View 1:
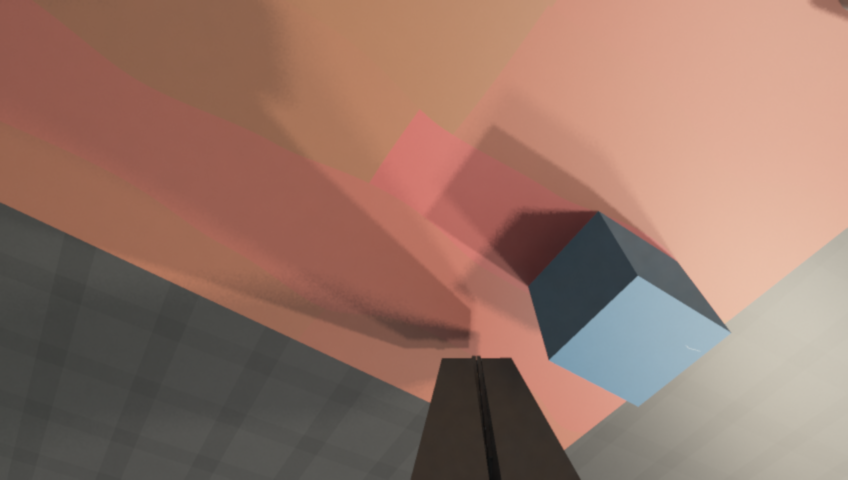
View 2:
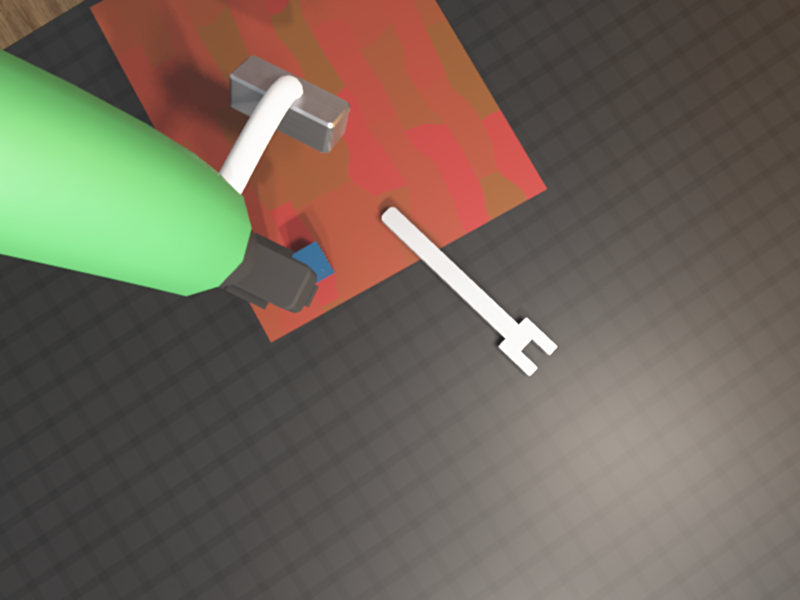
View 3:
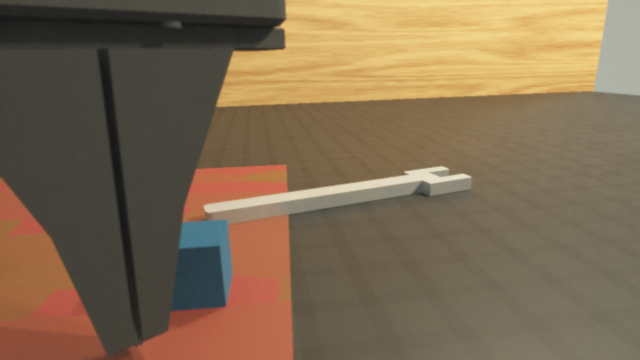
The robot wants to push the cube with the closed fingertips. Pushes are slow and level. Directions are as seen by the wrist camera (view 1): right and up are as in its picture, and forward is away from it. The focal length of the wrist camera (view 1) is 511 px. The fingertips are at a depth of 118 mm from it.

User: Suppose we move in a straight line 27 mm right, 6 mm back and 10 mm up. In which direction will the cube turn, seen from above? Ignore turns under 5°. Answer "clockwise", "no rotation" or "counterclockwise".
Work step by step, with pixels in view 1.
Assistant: The push goes from (475, 373) to (599, 336).
In view 1, it goes mostly right.
The center of mass is at (618, 307). Projected to the push's height, it's at (612, 295).
The push's line passes below the center of mass.
Pushing right, below the center of mass, turns it counterclockwise.
Answer: counterclockwise
